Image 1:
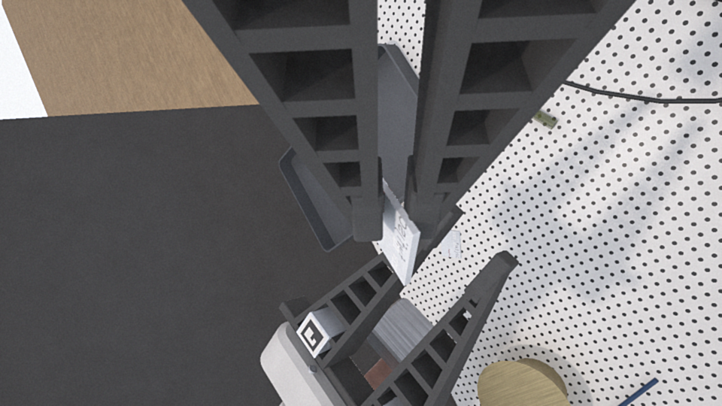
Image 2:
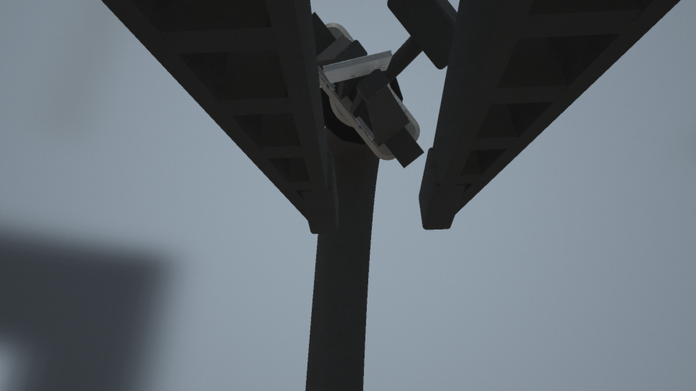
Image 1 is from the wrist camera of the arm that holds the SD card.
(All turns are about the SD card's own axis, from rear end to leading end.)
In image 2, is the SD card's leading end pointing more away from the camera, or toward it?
toward

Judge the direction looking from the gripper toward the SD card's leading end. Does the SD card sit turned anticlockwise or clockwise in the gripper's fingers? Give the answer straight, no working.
anticlockwise

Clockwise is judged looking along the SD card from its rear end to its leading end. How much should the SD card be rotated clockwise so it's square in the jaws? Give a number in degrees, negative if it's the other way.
+26

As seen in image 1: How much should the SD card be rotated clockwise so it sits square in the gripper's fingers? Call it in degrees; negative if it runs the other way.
+26
